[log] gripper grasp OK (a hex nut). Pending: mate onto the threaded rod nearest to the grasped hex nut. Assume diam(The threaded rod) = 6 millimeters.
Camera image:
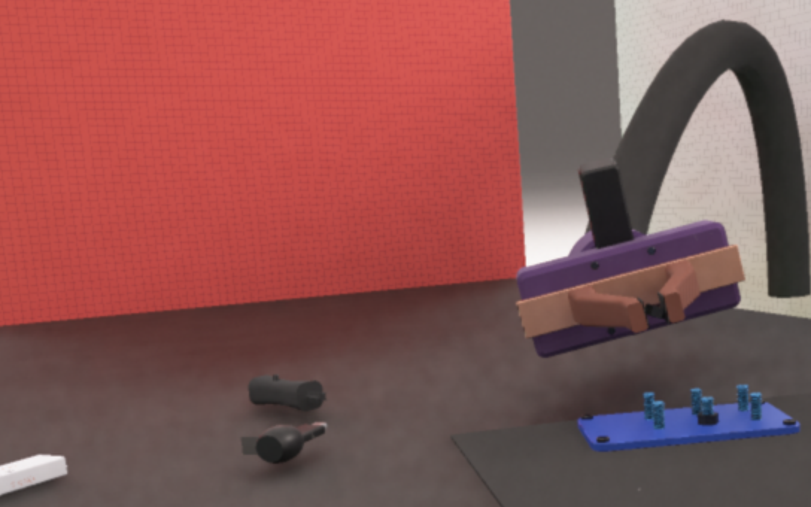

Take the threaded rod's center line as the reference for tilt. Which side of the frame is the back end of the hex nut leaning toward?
Right

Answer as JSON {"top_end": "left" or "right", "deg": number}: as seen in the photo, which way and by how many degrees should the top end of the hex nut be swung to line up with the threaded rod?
{"top_end": "left", "deg": 21}

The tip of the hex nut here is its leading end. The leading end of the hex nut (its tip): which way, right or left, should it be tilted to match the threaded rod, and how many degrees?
Right, 21°
